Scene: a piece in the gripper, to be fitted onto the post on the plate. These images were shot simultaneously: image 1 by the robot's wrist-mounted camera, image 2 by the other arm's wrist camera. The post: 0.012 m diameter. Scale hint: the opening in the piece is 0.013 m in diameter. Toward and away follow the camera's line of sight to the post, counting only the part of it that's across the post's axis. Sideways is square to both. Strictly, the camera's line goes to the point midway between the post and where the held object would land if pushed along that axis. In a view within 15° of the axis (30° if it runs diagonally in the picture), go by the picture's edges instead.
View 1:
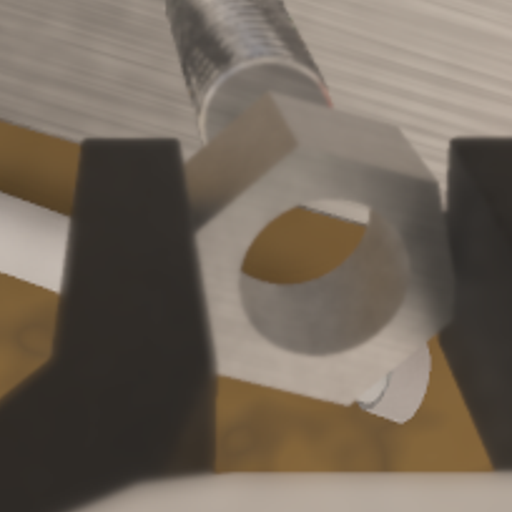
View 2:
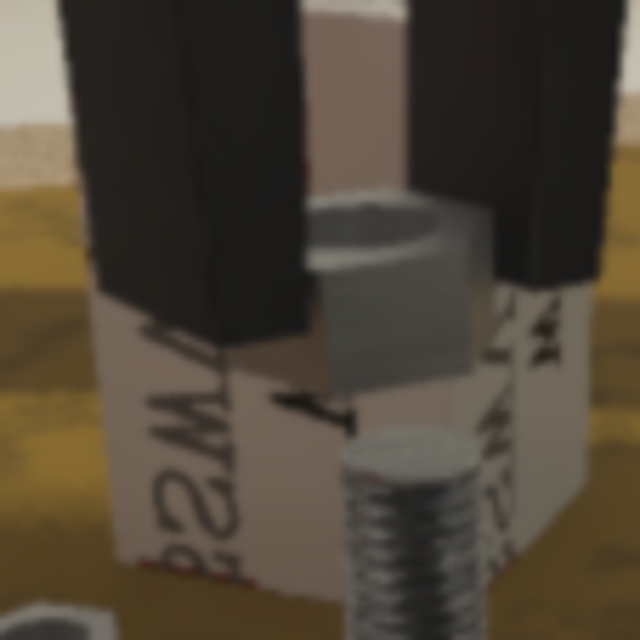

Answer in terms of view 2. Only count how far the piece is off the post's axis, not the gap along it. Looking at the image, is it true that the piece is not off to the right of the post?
Yes
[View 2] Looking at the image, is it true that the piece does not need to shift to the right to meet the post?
No
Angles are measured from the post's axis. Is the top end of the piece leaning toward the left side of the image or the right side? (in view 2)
Left side
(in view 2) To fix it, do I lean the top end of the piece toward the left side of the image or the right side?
Right side
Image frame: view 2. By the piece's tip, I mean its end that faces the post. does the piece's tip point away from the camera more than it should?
yes
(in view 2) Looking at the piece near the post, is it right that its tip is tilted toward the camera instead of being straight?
No
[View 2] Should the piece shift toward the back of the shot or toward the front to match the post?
Toward the front
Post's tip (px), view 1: [267, 122]
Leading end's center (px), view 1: [291, 212]
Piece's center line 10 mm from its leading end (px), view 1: [323, 277]
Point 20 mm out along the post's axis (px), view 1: [312, 238]
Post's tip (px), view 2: [411, 449]
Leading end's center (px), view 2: [368, 348]
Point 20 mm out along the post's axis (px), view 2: [406, 208]
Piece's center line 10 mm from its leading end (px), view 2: [357, 228]
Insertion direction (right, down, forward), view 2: [-0.05, 0.91, 0.40]
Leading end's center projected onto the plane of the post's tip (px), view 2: [371, 436]
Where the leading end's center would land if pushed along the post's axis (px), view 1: [275, 169]
